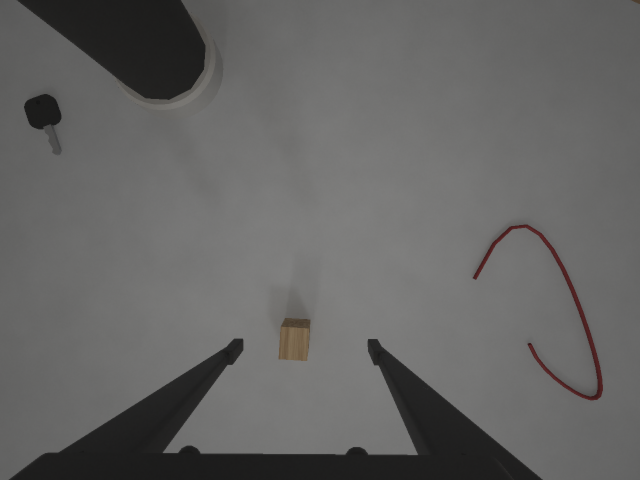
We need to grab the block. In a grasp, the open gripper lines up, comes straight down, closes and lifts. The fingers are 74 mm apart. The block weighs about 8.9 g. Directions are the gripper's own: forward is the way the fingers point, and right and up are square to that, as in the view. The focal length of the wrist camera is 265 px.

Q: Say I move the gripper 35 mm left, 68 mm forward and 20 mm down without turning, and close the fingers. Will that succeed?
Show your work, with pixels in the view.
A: Open fingertips: [225, 337] and [312, 337]
Their height above the table: 11 mm
Way in: clear.
The fingers overlap it by 14 mm from their tips.
Width at the pads: 22 mm
Once gripped, the pads press on it head-on.
Weight: about 8.9 g
Center of mass: [295, 338], 0 mm horizontally from the middle of where it's gripped
The pads can hold that.
Answer: Yes.
